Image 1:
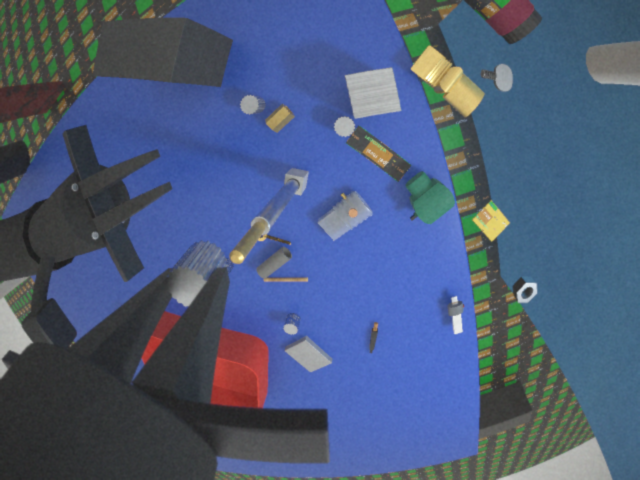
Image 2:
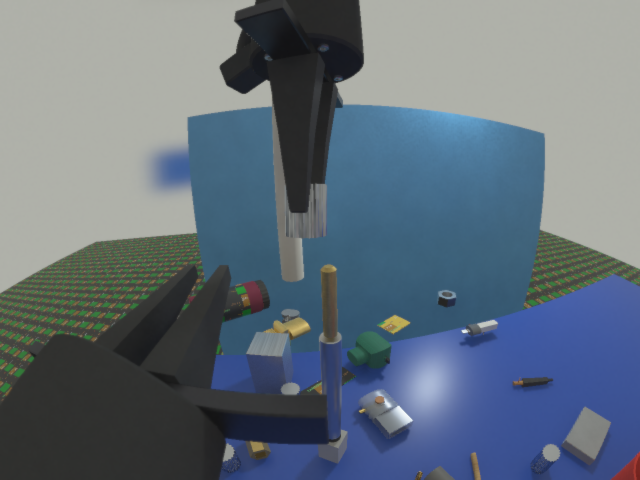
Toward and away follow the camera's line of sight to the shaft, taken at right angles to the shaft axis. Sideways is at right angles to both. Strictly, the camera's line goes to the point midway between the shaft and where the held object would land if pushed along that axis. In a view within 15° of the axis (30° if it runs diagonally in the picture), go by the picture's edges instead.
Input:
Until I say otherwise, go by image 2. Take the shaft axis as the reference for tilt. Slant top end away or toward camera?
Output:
toward

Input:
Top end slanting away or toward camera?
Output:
away

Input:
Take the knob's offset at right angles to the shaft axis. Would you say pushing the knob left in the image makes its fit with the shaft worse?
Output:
Yes

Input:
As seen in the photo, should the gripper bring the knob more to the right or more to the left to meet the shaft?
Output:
It should bring it more to the right.

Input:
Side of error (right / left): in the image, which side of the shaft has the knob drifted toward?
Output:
Left

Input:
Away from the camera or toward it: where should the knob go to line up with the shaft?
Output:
Away from it

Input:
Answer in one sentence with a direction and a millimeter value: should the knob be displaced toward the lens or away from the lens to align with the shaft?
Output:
It should be displaced 3 mm away from the lens.
